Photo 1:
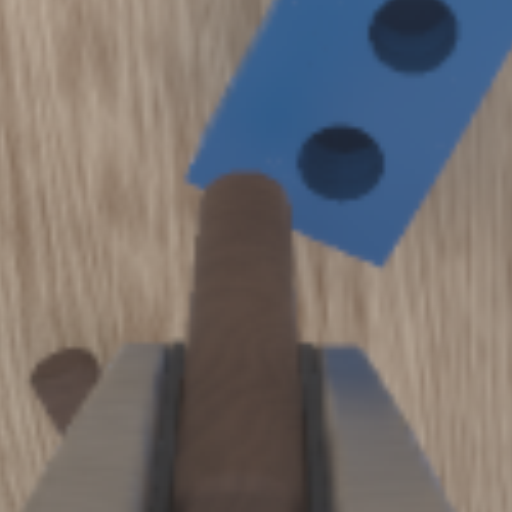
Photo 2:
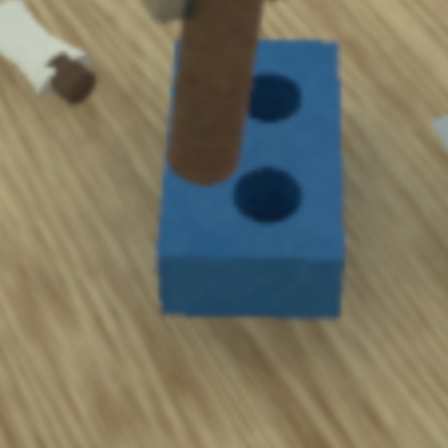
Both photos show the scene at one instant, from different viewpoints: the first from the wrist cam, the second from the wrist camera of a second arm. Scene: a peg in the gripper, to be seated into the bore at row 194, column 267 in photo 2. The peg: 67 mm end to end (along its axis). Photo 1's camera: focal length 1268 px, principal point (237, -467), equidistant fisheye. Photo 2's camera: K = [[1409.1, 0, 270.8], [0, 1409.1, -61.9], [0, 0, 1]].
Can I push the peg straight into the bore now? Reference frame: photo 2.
Not yet. Swing the peg's tail end 6° left, pivoting on its tip. Move the peg 0.0114 m right and 0.0046 m away from the camera. Then slide it straight in.
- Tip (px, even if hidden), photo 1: (244, 205)
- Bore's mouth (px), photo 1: (340, 163)
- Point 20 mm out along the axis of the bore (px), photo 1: (333, 225)
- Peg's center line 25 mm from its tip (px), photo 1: (243, 299)
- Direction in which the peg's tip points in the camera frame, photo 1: [0.01, 0.05, 1.00]
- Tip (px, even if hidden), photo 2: (202, 161)
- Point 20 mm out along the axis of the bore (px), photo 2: (268, 123)
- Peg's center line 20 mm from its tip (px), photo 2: (213, 82)
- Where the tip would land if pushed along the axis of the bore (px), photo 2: (204, 216)
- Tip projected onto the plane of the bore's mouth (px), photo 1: (257, 159)
